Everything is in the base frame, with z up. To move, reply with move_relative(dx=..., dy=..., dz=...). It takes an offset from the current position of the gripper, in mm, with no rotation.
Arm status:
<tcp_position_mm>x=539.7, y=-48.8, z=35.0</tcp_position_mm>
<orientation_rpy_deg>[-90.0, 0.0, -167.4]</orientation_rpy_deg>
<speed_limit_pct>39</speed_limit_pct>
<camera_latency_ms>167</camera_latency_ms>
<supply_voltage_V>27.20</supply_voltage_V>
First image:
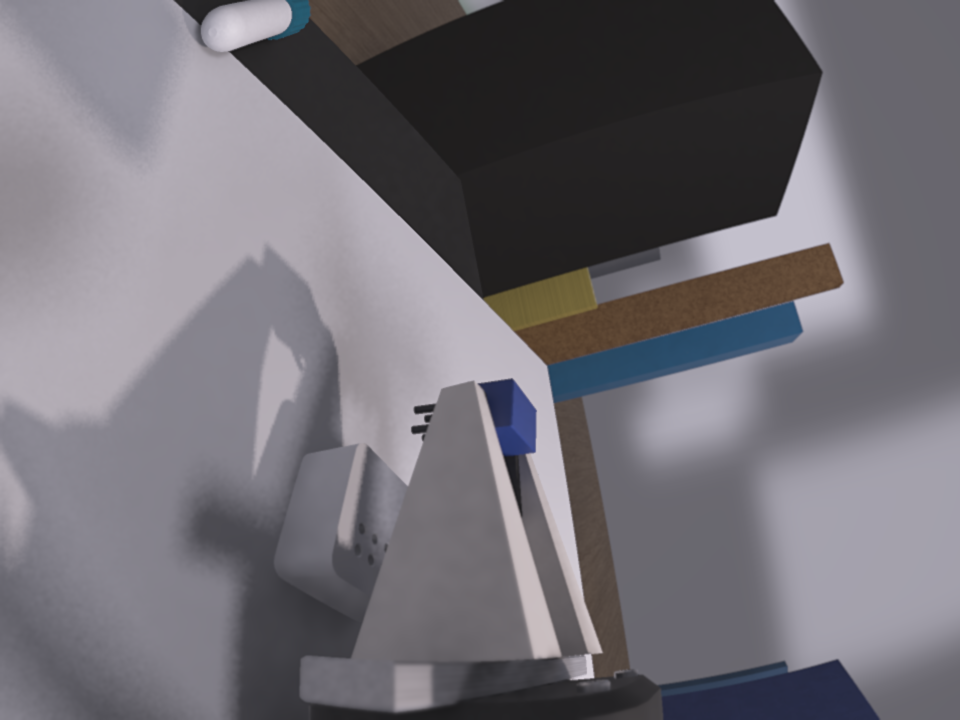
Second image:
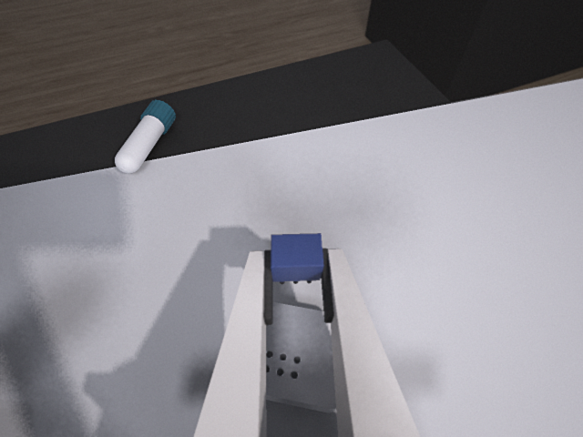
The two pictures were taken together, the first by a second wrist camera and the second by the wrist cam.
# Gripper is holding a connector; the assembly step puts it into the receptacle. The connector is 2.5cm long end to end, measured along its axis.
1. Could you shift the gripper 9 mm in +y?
move_relative(dx=0.0, dy=9.0, dz=0.0)
